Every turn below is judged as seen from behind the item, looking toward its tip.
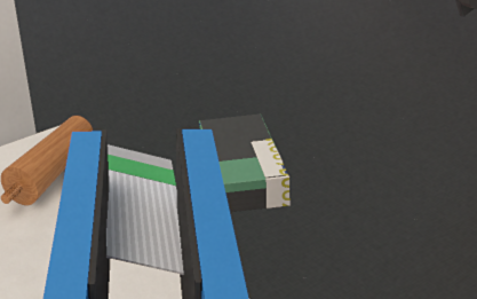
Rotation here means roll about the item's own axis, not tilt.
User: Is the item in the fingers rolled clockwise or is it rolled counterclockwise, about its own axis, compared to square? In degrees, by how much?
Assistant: clockwise, 18°
